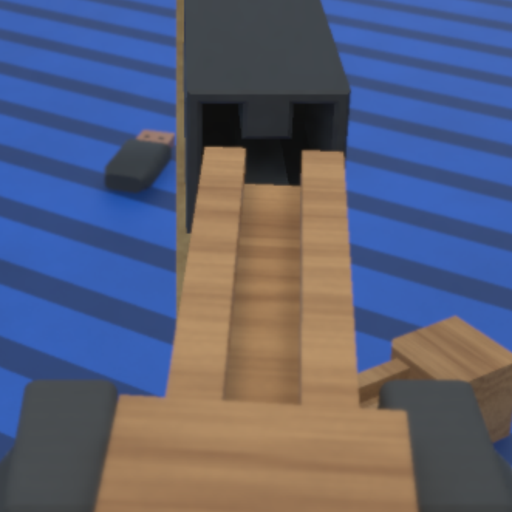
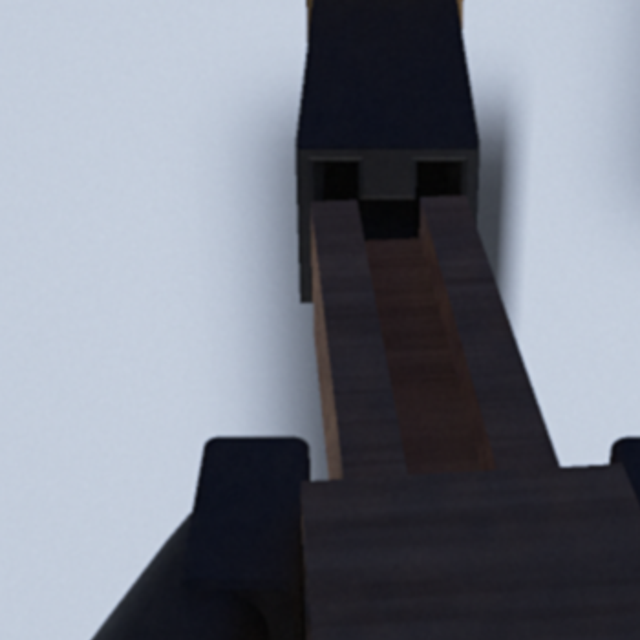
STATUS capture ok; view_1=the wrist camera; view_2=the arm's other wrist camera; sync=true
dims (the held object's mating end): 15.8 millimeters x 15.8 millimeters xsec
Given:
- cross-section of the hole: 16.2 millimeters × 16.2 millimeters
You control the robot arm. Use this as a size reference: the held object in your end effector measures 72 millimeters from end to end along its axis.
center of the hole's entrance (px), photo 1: (266, 165)
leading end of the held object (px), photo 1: (271, 209)
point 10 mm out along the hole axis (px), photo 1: (271, 202)
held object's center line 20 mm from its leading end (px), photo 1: (266, 303)
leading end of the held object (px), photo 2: (388, 267)
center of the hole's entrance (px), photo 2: (387, 228)
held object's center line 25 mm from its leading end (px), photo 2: (416, 401)
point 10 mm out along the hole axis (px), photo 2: (387, 273)
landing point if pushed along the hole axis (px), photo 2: (387, 221)
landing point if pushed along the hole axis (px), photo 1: (265, 171)
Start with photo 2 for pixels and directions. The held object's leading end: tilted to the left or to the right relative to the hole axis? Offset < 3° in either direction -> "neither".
left
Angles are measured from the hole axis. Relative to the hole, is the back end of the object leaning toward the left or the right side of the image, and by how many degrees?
Toward the right side, 5 degrees
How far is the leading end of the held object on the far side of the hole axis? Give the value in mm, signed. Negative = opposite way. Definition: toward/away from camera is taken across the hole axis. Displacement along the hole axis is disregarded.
-0.8
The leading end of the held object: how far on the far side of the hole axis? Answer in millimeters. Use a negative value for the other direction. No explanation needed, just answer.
-0.8
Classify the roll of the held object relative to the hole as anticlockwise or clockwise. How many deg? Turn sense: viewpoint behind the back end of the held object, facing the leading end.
0°
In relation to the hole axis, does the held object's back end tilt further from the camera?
no
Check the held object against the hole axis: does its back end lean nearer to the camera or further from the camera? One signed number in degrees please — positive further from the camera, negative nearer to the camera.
-2
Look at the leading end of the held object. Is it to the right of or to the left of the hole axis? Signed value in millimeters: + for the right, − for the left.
0.1
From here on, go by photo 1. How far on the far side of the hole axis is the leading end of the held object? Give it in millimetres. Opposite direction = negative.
0.8
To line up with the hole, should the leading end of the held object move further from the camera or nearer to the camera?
nearer
